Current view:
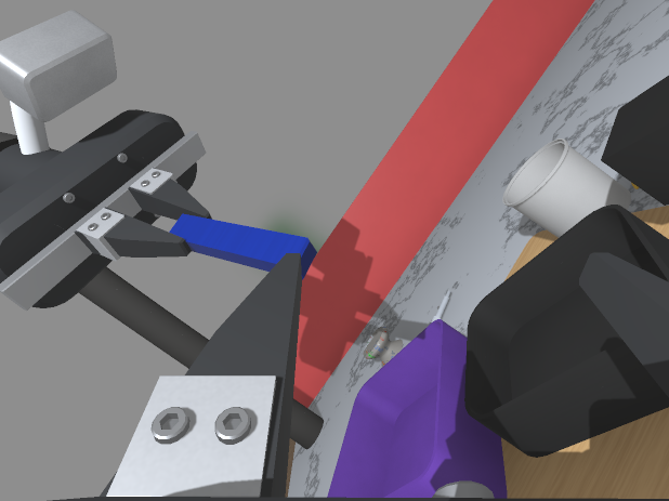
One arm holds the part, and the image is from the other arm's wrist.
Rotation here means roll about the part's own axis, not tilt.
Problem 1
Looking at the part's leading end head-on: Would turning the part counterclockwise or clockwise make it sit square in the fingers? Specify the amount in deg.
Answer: 11 degrees clockwise
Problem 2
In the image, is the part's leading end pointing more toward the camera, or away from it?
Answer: Toward
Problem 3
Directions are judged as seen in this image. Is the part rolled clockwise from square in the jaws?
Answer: No
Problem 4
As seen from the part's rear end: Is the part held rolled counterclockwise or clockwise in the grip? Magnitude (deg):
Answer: 11 degrees clockwise
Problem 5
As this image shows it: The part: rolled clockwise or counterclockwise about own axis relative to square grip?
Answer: Counterclockwise
